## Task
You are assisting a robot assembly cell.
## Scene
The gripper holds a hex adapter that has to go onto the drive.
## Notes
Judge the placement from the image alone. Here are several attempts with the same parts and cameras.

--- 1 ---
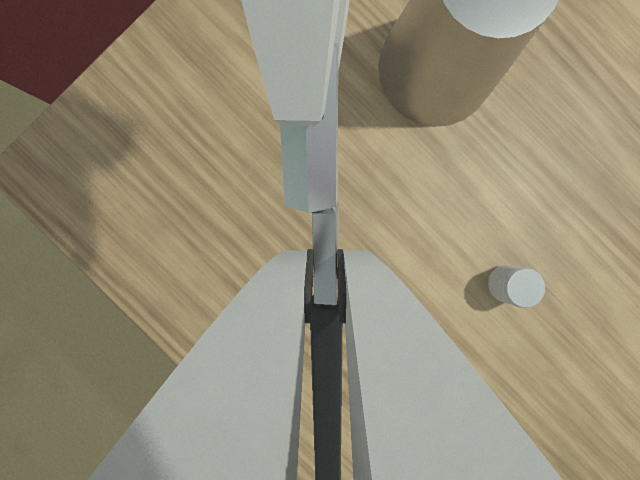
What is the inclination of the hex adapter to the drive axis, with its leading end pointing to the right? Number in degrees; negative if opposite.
0
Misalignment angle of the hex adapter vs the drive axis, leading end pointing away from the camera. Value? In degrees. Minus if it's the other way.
0
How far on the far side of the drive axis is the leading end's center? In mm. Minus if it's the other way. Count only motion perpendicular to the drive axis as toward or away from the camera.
-2.0
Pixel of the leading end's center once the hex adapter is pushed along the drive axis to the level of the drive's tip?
(312, 207)

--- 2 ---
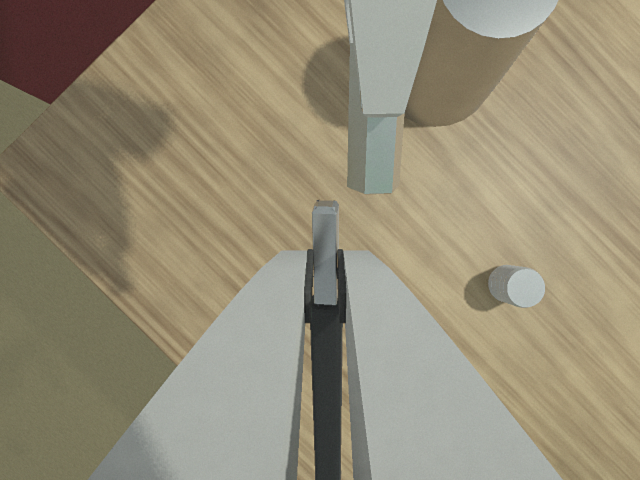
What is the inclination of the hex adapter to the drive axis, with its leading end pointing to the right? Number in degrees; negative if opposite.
0
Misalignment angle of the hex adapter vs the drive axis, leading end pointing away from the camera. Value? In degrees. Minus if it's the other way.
-5
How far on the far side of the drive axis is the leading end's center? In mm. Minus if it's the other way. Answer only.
9.1
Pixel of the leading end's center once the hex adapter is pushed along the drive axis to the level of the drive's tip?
(373, 189)

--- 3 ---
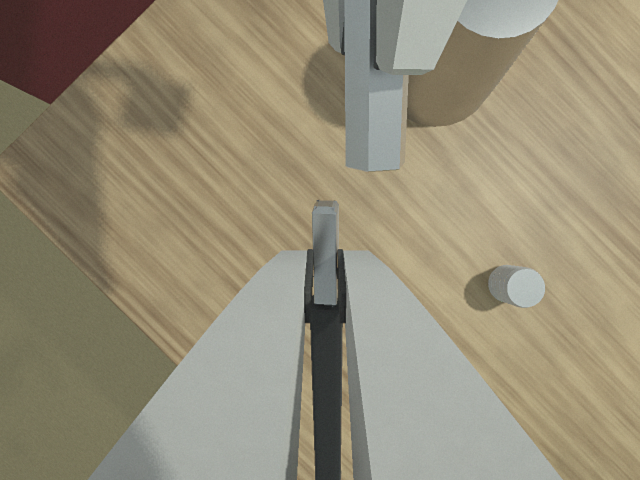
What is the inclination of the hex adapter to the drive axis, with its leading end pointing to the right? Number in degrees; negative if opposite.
1
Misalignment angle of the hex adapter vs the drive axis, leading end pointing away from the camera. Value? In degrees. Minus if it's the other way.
-7
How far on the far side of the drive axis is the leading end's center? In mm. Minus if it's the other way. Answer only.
-3.4
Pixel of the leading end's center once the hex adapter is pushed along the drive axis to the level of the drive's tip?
(373, 210)

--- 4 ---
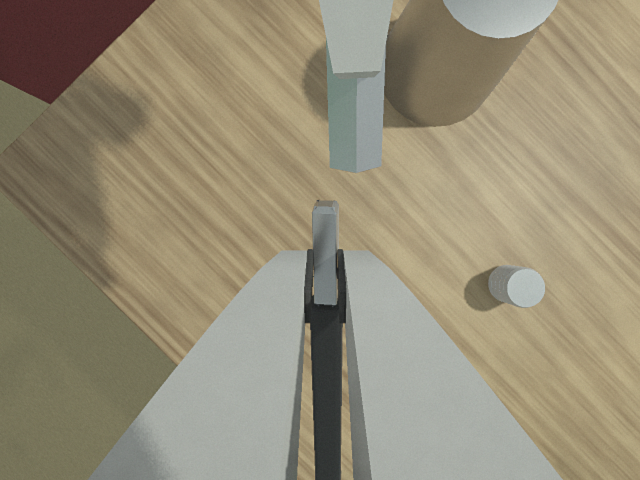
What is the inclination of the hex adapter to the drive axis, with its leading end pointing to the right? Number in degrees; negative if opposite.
1
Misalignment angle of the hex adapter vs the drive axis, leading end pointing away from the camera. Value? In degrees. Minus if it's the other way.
3
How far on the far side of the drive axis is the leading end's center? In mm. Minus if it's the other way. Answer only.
2.8
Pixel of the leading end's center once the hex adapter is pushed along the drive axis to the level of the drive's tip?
(353, 199)

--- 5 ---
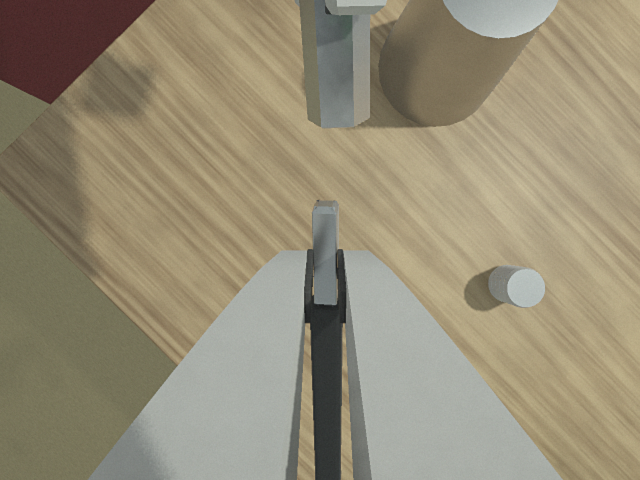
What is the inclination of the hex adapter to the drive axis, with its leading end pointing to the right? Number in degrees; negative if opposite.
2
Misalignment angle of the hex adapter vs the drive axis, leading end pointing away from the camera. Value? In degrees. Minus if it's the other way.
3
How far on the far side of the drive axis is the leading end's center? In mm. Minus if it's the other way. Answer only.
-0.2
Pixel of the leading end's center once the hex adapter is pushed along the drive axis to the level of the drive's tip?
(338, 203)

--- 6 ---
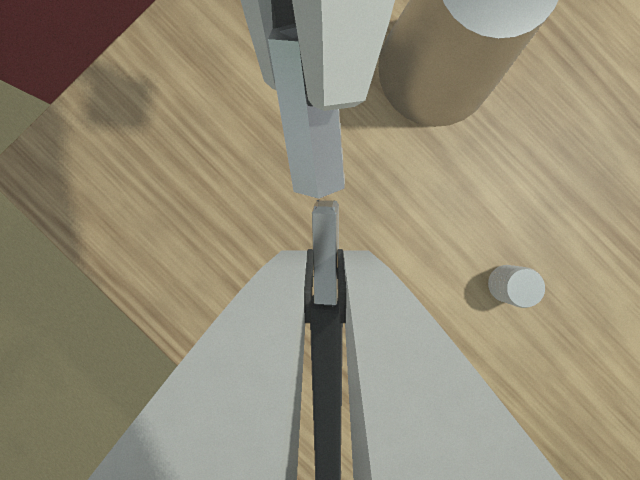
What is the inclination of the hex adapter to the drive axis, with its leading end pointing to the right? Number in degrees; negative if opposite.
5
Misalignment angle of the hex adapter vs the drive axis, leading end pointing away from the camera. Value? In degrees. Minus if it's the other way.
10
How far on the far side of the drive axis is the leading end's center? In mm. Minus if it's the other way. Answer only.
0.4
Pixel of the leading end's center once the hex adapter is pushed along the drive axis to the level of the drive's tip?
(319, 202)

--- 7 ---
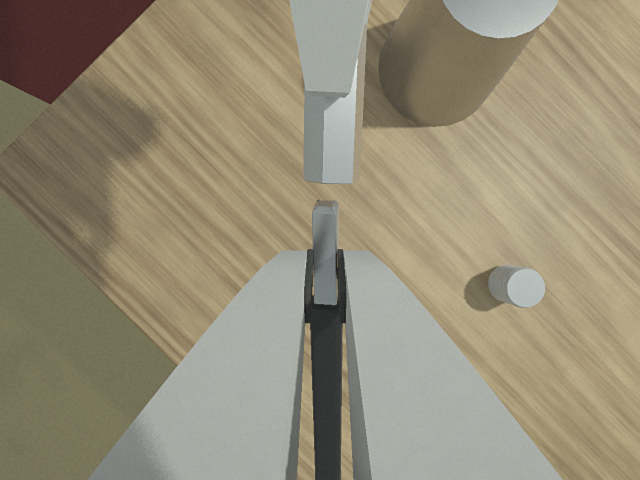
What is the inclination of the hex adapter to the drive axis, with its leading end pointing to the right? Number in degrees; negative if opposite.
-2
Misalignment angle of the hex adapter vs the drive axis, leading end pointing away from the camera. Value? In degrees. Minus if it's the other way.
-15
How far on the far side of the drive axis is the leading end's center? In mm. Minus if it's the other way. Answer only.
-0.1
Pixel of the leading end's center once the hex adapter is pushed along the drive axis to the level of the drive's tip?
(332, 203)
